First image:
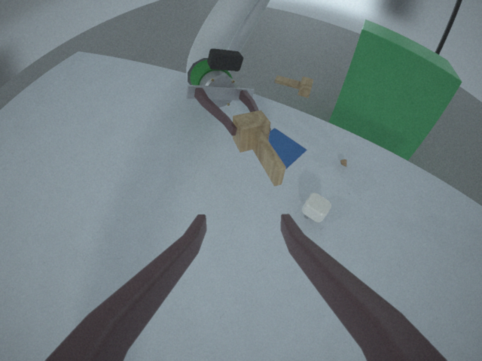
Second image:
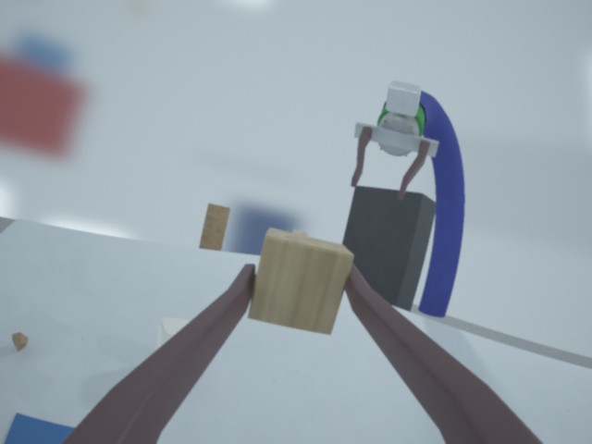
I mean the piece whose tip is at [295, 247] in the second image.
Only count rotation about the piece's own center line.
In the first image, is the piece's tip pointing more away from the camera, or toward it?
Toward
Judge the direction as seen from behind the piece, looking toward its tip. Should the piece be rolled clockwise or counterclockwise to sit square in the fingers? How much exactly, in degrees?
14° counterclockwise
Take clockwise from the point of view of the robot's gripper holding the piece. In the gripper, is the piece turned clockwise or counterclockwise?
Clockwise
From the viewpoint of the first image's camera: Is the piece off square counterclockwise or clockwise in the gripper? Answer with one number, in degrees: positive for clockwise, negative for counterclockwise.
-14
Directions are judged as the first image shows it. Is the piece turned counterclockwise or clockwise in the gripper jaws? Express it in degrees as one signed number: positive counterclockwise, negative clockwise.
14
